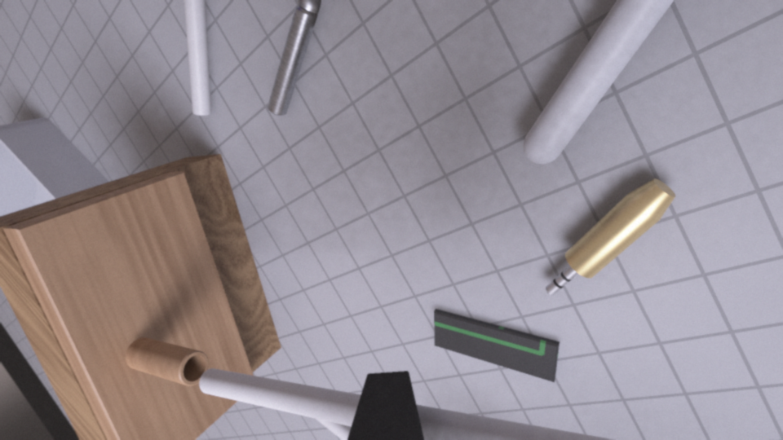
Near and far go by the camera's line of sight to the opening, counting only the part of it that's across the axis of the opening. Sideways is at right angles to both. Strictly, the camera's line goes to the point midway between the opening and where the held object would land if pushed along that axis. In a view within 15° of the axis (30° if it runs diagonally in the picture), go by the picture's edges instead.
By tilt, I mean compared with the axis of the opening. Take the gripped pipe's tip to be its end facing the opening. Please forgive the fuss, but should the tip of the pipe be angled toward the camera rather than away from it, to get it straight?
Yes

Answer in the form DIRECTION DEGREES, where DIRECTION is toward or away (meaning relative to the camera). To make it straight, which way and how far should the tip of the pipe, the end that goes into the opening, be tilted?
toward 4

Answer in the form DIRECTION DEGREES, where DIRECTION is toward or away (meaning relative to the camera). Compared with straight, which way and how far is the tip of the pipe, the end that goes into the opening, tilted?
away 4

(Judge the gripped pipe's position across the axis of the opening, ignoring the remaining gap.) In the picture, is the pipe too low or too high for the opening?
It's too low in the picture.

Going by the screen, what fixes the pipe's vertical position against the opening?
Bring it higher

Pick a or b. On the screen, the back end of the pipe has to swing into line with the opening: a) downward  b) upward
a

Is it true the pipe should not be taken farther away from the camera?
No
